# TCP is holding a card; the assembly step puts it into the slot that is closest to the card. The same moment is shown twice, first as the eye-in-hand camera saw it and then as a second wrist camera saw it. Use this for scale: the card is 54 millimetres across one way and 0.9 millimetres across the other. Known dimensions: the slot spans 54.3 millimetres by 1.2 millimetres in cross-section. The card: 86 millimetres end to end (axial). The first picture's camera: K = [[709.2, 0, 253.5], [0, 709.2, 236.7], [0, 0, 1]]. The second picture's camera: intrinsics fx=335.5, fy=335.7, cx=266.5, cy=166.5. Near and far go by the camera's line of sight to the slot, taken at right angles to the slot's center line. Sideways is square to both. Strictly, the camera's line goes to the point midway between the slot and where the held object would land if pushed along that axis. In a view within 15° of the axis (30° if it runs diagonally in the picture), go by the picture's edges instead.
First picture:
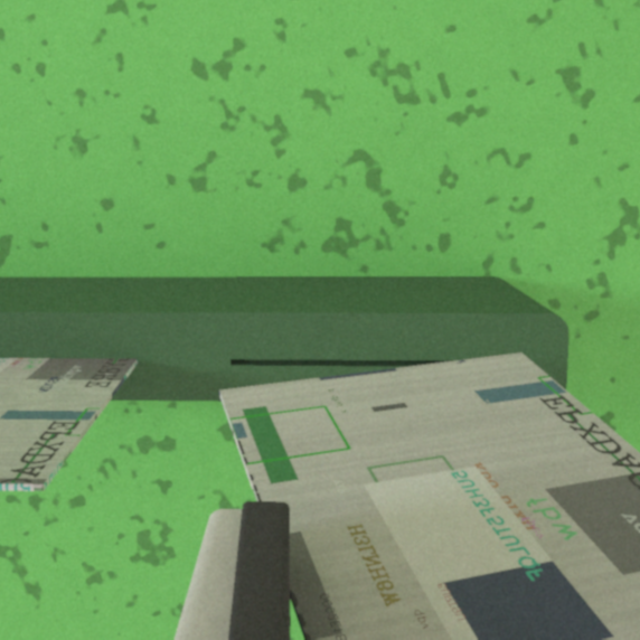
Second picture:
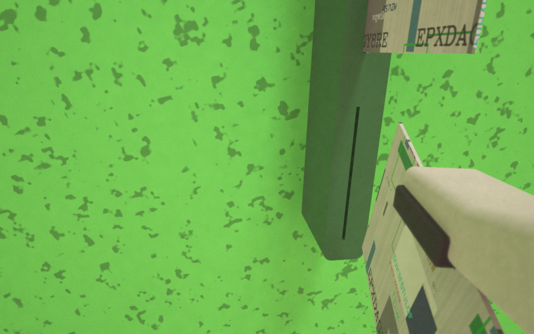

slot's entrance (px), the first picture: (371, 363)
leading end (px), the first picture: (377, 372)
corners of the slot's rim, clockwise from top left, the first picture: (235, 359), (510, 360), (510, 367), (235, 365)
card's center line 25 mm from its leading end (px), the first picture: (449, 466)
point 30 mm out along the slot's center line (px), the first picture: (392, 424)
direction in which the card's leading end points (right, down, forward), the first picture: [-0.23, -0.34, 0.91]
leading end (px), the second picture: (378, 193)
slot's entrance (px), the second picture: (350, 178)
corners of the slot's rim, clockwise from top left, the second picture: (356, 109), (359, 109), (344, 237), (342, 237)
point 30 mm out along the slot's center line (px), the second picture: (387, 213)
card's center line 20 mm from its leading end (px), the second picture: (390, 237)
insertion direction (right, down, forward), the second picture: [-0.14, -0.32, 0.93]
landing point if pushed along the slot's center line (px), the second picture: (359, 175)
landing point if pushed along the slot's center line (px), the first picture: (367, 344)
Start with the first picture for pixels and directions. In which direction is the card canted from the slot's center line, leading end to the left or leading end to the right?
left
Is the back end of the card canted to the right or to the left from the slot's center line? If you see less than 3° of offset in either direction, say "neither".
right
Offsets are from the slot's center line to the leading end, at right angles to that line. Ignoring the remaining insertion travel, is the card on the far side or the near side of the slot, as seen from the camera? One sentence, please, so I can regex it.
It is on the near side.
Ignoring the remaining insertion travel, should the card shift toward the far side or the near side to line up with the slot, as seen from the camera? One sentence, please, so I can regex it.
It should shift toward the far side.
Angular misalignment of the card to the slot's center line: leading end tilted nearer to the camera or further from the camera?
nearer
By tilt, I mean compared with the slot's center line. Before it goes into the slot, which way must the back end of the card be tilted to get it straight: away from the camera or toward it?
The back end must be tilted 18° toward the camera.
